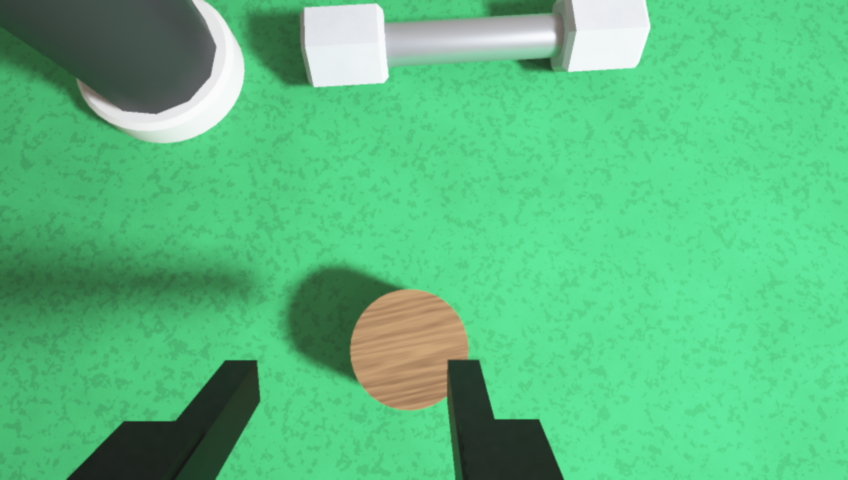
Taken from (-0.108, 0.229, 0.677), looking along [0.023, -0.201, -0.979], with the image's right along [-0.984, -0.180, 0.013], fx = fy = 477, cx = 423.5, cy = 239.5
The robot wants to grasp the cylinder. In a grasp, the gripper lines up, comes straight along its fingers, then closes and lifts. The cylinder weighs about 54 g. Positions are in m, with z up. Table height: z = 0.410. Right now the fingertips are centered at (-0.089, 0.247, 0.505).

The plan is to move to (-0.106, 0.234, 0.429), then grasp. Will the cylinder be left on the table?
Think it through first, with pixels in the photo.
Open fingertips: (346, 347) and (474, 347)
Their height above the table: 0.019 m
Way in: clear.
The fingers overlap it by 0.024 m from their tips.
Width at the pads: 0.055 m
Once gripped, the pads press on it head-on.
Weight: about 54 g
Center of mass: (410, 347)
The pads can hold that.
Answer: No.
